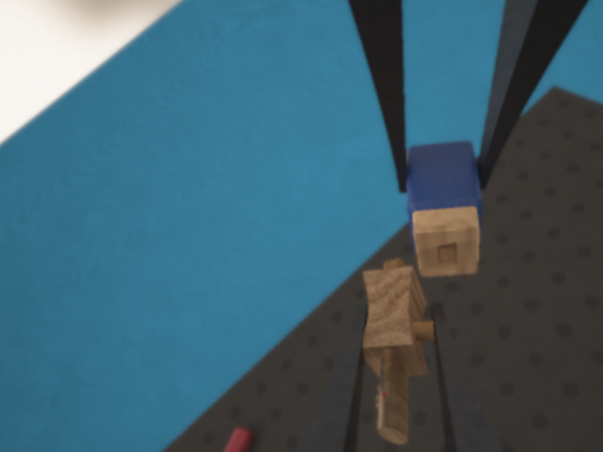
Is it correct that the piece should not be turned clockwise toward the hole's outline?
No
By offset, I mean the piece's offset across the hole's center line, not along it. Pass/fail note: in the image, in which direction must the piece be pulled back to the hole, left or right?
Right
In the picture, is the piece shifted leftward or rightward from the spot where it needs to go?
It's shifted leftward.
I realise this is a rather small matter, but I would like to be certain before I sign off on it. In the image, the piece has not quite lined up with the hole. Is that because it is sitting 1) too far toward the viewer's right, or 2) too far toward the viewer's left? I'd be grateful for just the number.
2
